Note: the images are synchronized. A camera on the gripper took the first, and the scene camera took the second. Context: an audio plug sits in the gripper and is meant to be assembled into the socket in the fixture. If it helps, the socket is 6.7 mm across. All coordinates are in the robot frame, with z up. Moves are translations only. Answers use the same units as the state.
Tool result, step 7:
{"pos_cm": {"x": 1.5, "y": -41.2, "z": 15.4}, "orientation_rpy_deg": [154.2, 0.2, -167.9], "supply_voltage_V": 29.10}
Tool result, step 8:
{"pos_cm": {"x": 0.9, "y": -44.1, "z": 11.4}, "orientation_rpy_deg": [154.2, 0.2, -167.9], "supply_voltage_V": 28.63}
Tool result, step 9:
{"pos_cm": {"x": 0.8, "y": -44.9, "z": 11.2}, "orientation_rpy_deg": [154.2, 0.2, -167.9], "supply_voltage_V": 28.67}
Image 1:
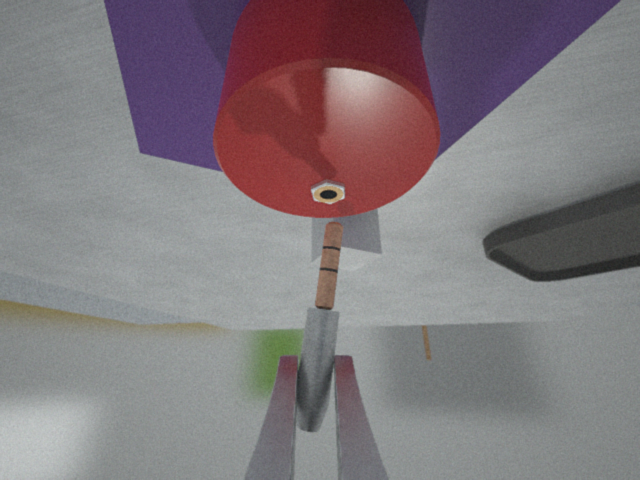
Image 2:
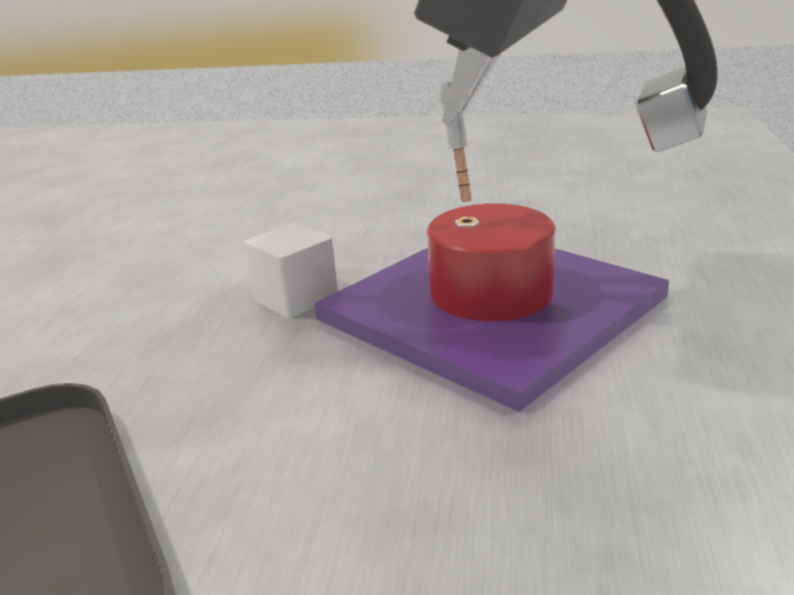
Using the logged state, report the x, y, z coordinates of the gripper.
{"x": 0.8, "y": -44.9, "z": 11.2}
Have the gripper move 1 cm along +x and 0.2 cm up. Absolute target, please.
{"x": 1.8, "y": -44.9, "z": 11.4}
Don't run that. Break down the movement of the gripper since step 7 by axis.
{"x": -0.7, "y": -3.7, "z": -4.2}
